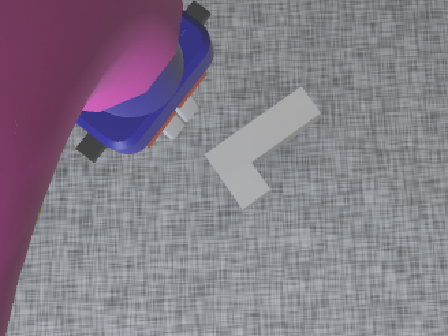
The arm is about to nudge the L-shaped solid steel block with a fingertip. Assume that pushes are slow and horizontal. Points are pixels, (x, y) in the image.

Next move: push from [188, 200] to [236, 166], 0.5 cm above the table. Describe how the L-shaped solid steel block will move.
It slides along with almost no turn.
